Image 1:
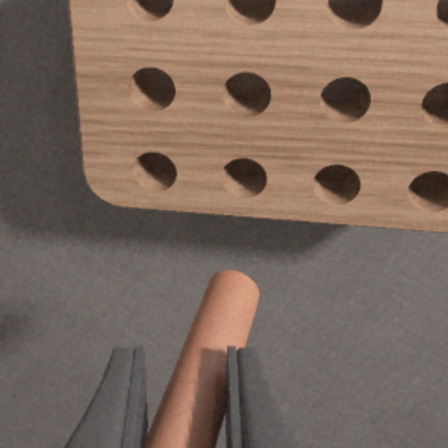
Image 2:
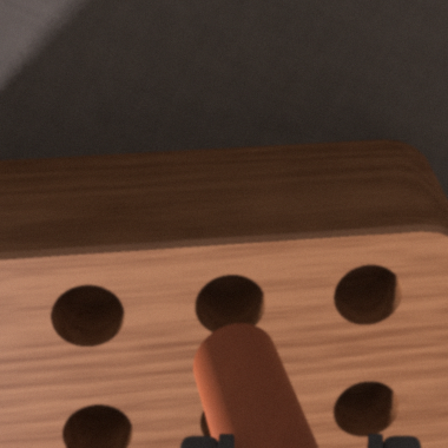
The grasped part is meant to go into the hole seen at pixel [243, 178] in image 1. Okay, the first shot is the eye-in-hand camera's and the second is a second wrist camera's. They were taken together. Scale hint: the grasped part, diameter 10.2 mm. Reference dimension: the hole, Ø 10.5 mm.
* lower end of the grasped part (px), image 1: (233,290)
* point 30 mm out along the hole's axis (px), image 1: (231,262)
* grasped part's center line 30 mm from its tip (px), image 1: (186,427)
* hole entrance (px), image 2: (230,305)
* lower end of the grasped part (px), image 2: (235,361)
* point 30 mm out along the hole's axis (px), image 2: (240,447)
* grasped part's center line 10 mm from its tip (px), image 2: (252,410)
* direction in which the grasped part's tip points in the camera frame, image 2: [-0.28, -0.25, 0.93]
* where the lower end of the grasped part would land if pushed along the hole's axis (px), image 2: (226,248)
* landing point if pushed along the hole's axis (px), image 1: (243,213)

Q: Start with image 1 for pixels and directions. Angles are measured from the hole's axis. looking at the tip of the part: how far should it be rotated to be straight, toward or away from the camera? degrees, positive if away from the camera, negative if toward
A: +4°

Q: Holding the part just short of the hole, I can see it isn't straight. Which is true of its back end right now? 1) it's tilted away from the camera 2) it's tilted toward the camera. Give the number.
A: 1

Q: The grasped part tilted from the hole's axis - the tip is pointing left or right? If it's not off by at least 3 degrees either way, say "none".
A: right

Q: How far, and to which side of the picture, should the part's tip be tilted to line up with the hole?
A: 9° to the left

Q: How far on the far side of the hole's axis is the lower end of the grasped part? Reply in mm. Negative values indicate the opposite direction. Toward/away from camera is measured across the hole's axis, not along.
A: 9.6

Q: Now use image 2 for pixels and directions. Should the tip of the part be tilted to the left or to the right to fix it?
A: The tip should be tilted to the right.

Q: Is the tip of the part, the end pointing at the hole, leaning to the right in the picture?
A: No
